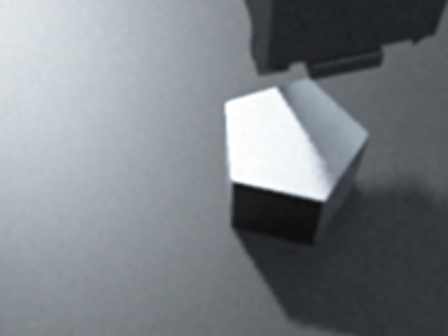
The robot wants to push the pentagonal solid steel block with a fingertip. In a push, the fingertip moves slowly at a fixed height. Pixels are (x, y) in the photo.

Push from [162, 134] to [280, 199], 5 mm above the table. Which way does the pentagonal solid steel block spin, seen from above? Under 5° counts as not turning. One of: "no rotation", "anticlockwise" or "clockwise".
anticlockwise
